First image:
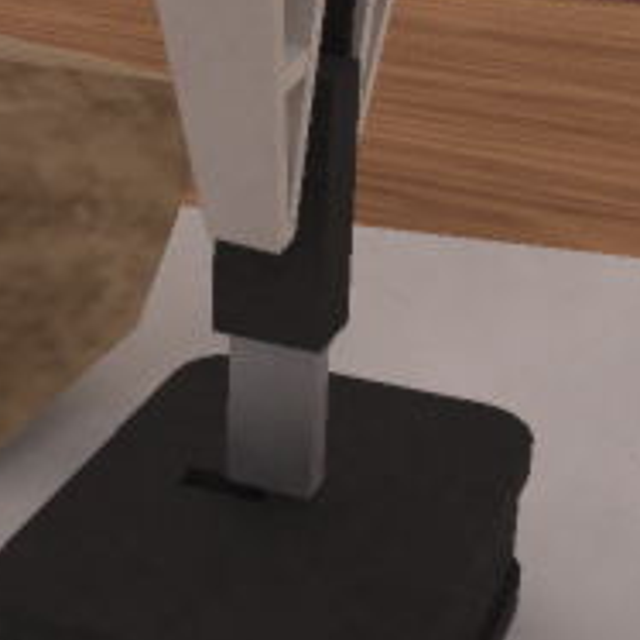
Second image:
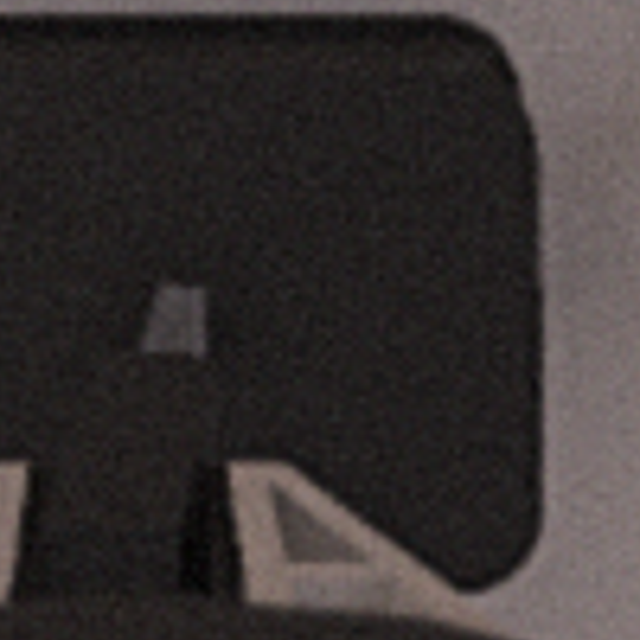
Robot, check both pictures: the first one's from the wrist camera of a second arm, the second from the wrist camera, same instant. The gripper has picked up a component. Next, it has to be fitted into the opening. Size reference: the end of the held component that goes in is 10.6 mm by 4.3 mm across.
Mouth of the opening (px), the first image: (225, 483)
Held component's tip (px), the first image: (274, 481)
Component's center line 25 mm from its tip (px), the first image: (281, 289)
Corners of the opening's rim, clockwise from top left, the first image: (191, 464), (274, 483), (260, 502), (176, 482)
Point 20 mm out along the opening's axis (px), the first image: (228, 334)
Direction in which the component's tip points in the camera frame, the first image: [0.00, 0.93, 0.37]
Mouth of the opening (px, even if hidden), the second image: (176, 401)
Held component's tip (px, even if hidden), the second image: (184, 341)
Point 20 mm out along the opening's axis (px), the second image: (152, 496)
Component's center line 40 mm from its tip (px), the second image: (132, 541)
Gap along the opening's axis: 2.5 mm
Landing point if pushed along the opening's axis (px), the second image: (187, 331)
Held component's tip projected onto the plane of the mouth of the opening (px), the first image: (274, 499)
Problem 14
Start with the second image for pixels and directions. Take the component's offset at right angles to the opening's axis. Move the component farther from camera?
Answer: Yes
